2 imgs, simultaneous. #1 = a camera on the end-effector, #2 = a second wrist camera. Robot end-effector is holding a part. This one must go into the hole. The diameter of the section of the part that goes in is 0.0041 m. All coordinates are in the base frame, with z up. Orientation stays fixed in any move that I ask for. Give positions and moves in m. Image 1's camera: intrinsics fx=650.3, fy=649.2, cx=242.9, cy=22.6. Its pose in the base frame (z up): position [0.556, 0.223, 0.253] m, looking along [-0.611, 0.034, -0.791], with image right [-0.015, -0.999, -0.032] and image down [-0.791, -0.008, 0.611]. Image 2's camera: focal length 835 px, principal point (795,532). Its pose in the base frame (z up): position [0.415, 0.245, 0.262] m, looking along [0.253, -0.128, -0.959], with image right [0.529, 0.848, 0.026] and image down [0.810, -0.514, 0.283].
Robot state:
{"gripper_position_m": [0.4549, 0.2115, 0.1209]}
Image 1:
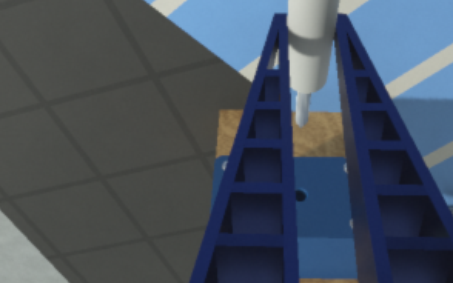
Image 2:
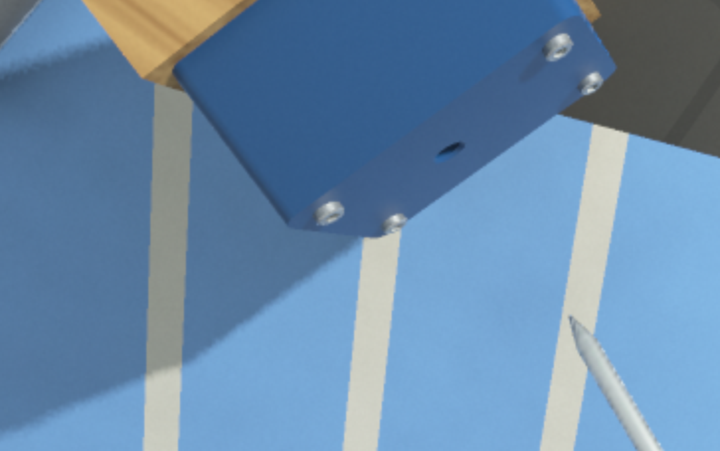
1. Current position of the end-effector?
[0.4549, 0.2115, 0.1209]

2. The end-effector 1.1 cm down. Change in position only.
[0.0000, 0.0000, -0.0110]

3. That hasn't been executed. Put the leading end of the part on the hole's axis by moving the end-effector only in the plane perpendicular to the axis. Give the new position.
[0.4549, 0.2107, 0.1231]
